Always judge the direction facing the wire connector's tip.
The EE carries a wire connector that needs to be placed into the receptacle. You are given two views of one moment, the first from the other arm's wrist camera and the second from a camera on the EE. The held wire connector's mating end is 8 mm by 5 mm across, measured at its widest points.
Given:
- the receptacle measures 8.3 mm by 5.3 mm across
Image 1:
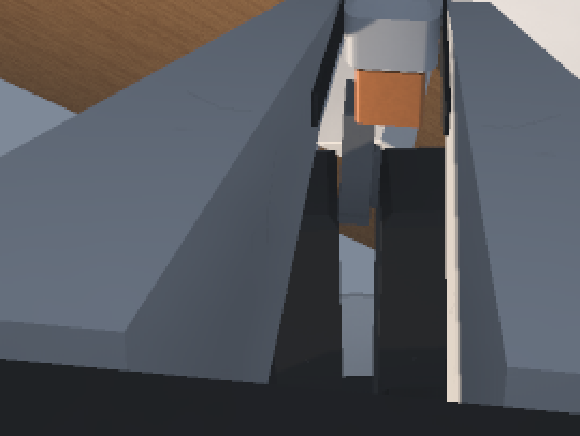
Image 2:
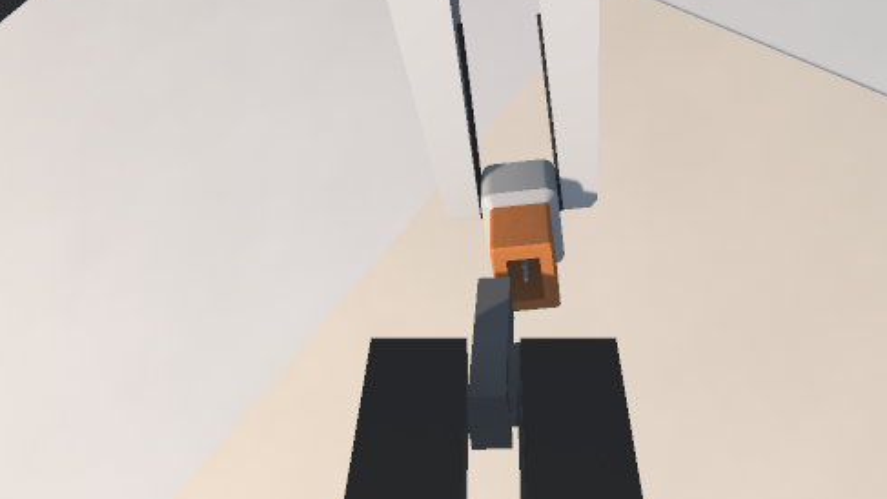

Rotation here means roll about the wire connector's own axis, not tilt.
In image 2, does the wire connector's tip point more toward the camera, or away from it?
Away
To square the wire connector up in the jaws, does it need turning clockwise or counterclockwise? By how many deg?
Counterclockwise, 5°
